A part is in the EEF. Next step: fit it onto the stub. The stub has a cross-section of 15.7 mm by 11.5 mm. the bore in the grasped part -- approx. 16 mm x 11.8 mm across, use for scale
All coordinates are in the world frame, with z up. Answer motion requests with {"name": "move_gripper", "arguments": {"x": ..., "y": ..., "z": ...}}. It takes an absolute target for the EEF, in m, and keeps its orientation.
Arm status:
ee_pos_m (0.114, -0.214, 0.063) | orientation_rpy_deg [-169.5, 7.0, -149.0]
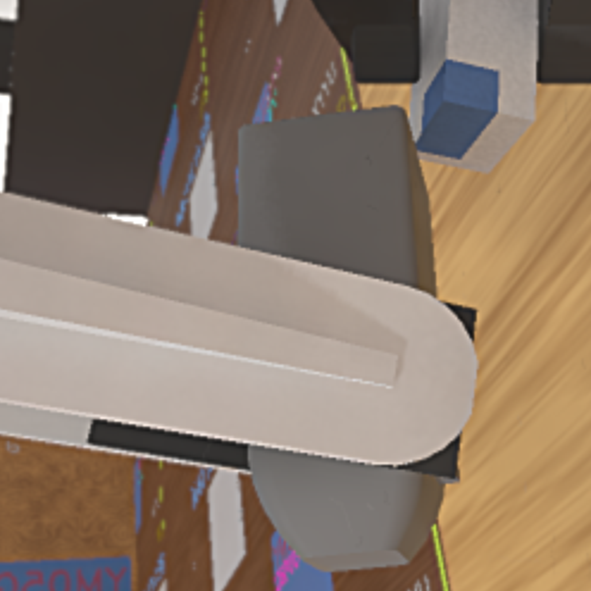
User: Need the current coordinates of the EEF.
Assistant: (0.114, -0.214, 0.063)
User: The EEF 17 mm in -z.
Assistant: {"name": "move_gripper", "arguments": {"x": 0.114, "y": -0.214, "z": 0.046}}
